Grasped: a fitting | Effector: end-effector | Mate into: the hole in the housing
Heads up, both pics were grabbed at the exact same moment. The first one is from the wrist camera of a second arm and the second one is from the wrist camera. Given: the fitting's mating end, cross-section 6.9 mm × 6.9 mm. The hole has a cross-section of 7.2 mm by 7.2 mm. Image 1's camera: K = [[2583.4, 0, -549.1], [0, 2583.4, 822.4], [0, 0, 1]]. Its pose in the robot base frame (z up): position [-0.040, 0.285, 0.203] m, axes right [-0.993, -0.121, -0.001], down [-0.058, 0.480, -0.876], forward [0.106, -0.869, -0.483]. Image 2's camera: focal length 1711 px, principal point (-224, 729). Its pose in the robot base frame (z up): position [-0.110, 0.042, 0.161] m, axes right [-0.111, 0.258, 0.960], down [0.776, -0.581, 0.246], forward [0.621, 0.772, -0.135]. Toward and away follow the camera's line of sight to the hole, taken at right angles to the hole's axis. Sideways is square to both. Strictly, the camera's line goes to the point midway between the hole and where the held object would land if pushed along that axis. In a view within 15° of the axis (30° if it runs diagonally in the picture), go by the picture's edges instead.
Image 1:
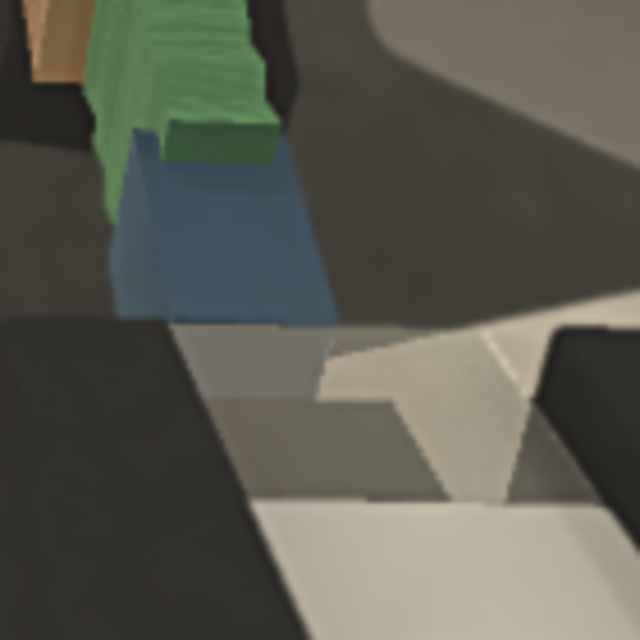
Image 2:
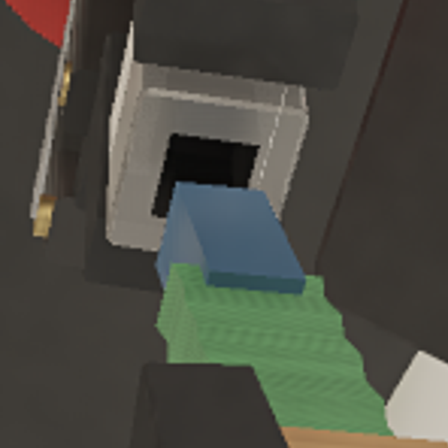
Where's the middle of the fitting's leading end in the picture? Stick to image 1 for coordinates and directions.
(237, 388)

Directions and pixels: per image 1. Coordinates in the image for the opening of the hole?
(281, 481)

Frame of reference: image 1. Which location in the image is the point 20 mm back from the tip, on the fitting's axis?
(185, 161)

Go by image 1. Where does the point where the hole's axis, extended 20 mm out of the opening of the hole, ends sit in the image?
(181, 277)

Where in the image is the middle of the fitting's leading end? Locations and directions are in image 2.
(208, 226)

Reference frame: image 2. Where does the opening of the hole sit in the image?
(204, 181)

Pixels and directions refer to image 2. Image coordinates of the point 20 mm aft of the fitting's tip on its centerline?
(255, 344)

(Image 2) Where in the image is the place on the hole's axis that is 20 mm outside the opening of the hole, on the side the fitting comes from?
(210, 300)

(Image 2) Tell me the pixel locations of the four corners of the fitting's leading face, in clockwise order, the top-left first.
(175, 180), (263, 188), (240, 271), (155, 263)

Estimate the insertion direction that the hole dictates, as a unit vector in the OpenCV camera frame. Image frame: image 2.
[0.16, -0.67, 0.73]

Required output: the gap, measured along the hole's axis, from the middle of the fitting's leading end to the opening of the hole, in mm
8.1

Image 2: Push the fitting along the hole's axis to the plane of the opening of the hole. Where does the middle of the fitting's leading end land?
(205, 181)

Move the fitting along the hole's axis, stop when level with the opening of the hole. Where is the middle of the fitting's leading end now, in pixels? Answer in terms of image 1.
(281, 478)

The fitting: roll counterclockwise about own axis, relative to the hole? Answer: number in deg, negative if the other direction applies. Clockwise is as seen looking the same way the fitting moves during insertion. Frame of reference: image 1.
0

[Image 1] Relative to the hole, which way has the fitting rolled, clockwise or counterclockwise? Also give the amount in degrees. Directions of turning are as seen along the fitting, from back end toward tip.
0 deg

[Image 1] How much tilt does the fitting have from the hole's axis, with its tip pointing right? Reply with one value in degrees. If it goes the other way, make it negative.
-7

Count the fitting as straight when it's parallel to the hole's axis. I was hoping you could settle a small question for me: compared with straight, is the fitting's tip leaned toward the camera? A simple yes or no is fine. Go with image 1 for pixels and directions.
No

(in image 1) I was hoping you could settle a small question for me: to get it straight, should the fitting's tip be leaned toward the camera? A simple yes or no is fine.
Yes

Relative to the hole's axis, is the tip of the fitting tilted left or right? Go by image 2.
Left

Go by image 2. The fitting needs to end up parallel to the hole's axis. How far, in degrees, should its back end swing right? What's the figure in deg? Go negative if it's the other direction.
-8
